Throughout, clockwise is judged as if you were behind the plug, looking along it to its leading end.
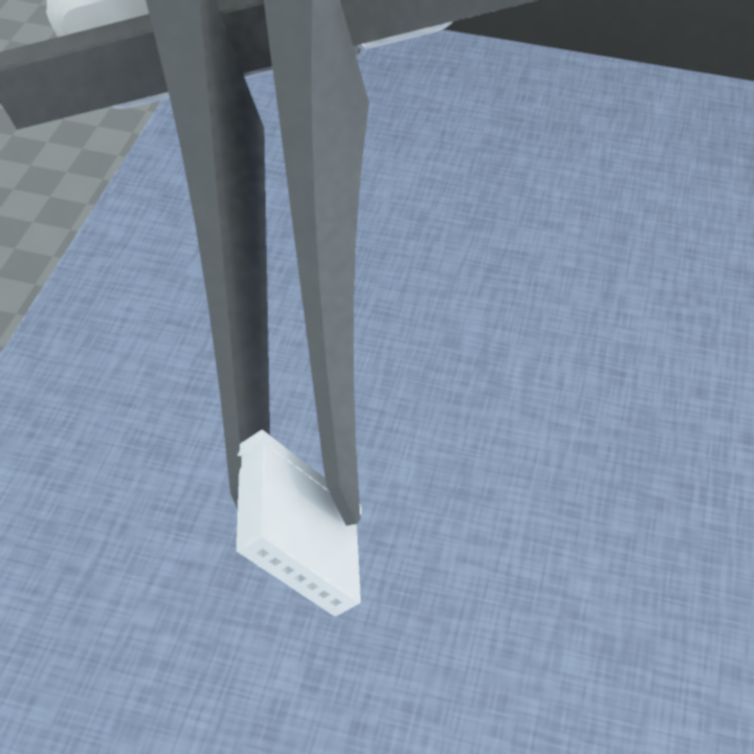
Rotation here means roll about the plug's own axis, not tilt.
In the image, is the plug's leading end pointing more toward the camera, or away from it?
toward
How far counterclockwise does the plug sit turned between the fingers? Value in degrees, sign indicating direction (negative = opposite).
-26
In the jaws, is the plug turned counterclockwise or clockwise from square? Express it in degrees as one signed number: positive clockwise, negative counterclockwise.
26
